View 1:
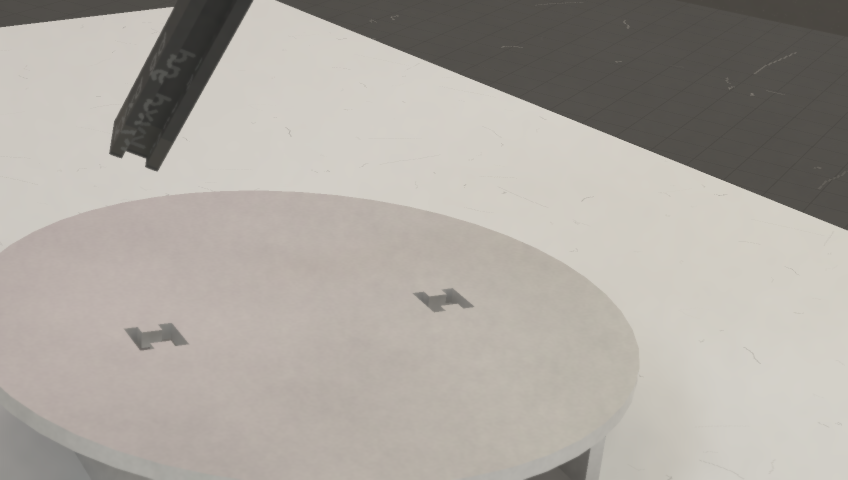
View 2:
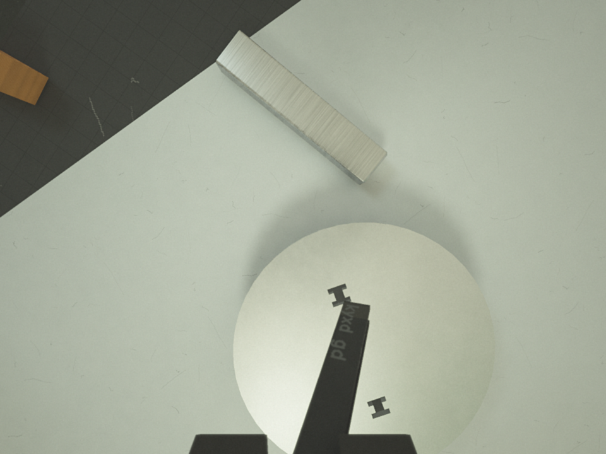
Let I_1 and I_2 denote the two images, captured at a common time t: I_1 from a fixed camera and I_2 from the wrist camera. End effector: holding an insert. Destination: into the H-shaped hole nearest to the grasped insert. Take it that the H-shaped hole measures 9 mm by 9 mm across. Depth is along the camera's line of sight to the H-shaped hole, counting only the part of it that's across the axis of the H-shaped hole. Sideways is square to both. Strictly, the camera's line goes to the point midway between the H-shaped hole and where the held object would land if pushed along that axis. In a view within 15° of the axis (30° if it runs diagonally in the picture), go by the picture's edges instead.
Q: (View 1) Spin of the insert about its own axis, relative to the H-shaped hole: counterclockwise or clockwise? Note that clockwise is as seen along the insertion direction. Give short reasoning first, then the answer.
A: Across its tip, its midline runs from (113, 140) to (155, 156)
Matched to the H-shaped hole, that would run from (113, 145) to (155, 150)
So it's rolled about 19° clockwise
=> Clockwise
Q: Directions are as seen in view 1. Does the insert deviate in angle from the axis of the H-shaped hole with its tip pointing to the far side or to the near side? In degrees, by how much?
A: Far side, 21 degrees
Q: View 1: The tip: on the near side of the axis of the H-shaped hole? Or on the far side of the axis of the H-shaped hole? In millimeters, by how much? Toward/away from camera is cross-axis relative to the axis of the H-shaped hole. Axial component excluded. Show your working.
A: View 1: tip at (134, 148), H-shaped hole at (156, 336)
View 2: tip at (357, 312), H-shaped hole at (339, 295)
Let g be the gap along the axis, d the offset away from view 1's camera, and s the offset to the right in view 1
s ≈ -5.0 mm
In view 1 it looks 31.4 mm out along the axis: 0.9 g + 0.44 d = 31.4
In view 2 it looks 3.3 mm across the axis (right is positive): 0.92 d - 0.4 s = 3.3
Solving: g = 34.2 mm, d = 1.4 mm
=> Far side, 1.4 mm
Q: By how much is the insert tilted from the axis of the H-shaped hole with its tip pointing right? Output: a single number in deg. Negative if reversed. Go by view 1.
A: -20
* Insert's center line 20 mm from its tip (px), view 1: (181, 62)
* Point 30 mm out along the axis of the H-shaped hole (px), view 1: (163, 177)
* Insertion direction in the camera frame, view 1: [-0.10, 0.92, 0.38]
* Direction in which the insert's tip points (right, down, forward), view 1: [-0.48, 0.66, 0.58]
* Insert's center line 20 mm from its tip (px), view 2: (344, 359)
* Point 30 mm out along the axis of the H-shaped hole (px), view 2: (350, 321)
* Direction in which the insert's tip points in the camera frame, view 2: [0.34, -0.40, 0.85]
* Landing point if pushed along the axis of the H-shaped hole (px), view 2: (342, 284)
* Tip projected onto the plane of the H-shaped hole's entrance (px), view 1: (127, 332)
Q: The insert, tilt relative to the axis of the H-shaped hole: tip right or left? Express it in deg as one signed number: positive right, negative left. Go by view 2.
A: 27
